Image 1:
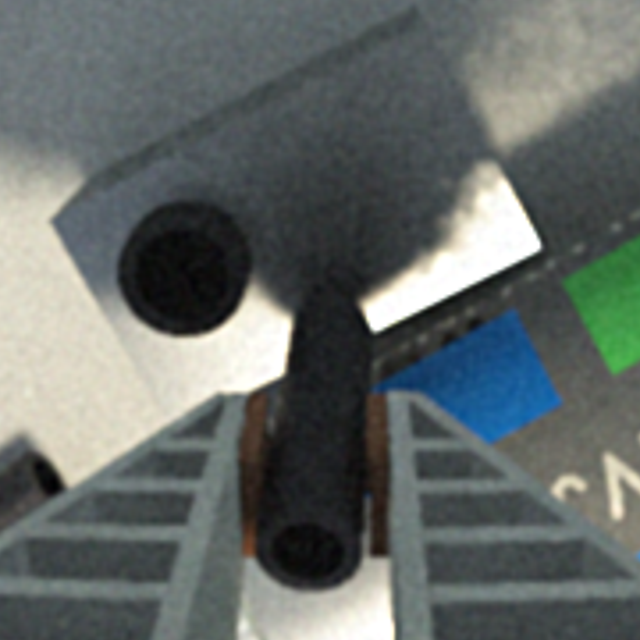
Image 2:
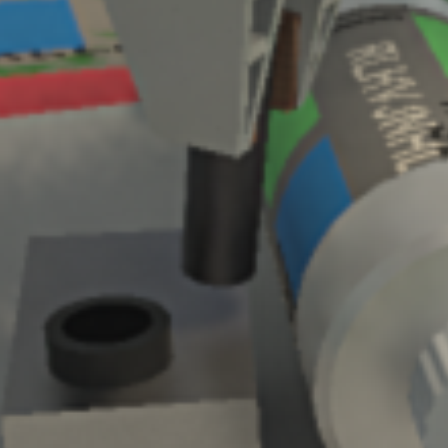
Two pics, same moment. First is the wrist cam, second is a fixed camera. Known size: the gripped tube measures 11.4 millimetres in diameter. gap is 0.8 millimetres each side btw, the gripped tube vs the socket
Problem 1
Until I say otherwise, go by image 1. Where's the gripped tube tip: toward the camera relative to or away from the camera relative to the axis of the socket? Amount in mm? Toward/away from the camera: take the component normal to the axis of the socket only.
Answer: Away, 2.4 mm
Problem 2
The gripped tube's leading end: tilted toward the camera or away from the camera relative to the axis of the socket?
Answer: Toward
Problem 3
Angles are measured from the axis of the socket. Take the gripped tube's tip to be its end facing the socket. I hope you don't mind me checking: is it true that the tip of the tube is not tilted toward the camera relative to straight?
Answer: No
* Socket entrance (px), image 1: x=182, y=275
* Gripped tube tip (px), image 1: x=331, y=333
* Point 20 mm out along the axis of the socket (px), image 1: x=159, y=323
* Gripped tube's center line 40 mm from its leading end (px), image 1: x=312, y=509
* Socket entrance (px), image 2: x=107, y=323
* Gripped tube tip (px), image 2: x=218, y=267
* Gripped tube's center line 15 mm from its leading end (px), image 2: x=225, y=180
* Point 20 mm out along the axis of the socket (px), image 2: x=94, y=195
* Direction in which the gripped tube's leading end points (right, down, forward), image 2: [-0.17, 0.84, 0.52]
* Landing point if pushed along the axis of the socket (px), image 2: x=218, y=273
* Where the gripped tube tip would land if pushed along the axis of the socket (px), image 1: x=331, y=331
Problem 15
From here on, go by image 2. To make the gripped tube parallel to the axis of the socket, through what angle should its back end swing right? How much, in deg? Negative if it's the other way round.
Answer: -6.9
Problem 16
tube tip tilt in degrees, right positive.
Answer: -6.9
